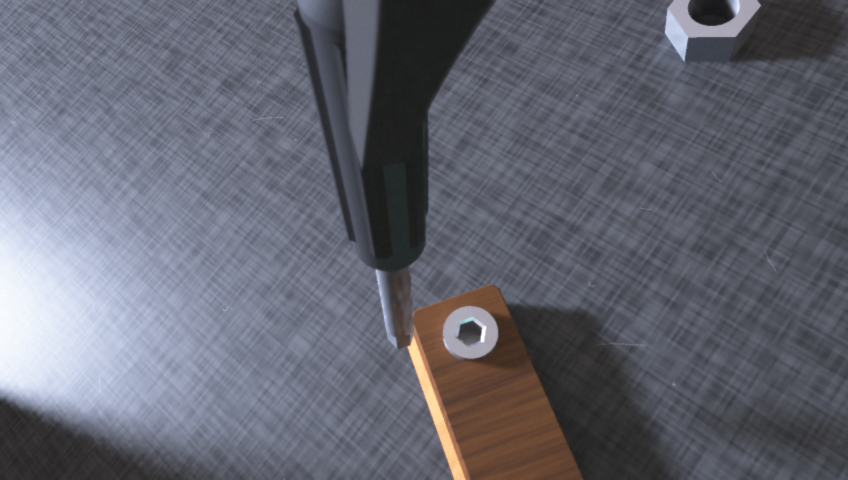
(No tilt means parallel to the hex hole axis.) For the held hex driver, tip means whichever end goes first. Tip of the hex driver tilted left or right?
Left
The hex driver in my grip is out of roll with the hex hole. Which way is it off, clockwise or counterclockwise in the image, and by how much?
Clockwise, by 3.7°.
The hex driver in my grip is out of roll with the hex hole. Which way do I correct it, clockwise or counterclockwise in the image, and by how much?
Counterclockwise, by 3.7°.
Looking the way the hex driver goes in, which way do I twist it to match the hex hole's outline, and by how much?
Counterclockwise, 3.7°
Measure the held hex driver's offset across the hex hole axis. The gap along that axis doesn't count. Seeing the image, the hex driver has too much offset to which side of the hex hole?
The left
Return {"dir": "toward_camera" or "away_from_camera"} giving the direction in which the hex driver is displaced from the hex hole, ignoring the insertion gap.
{"dir": "toward_camera"}
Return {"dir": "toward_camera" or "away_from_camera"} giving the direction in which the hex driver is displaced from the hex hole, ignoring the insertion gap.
{"dir": "toward_camera"}
